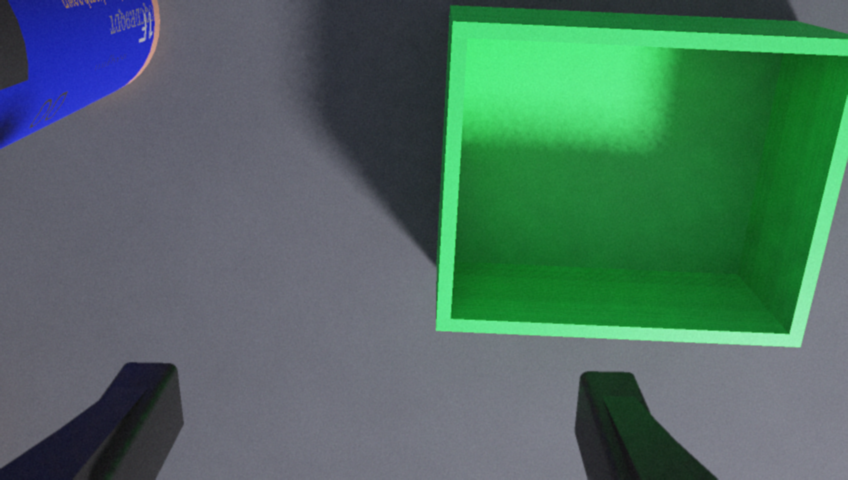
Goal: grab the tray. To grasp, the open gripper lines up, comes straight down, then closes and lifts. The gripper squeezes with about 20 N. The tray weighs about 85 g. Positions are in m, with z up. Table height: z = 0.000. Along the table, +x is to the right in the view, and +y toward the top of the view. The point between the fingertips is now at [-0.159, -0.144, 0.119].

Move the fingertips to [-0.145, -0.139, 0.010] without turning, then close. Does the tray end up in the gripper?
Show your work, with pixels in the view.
Open fingertips: [323, 199] and [564, 204]
Their height above the table: 0.010 m
Way in: clear.
The fingers overlap it by 0.037 m from their tips.
Width at the pads: 0.003 m
Once gripped, the pads press on it head-on.
Weight: about 85 g
Center of mass: [617, 167], 0.055 m horizontally from the middle of where it's gripped
The pads can hold that.
Answer: Yes.
